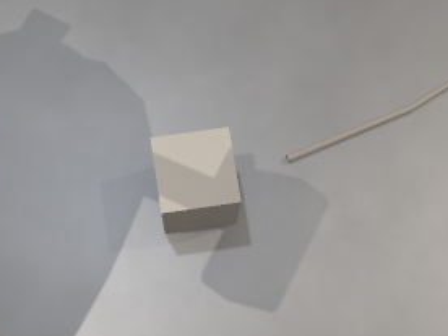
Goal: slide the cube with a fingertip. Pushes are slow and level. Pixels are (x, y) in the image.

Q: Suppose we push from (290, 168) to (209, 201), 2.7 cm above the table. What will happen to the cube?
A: It slides, and turns clockwise by about 35° (seen from above).
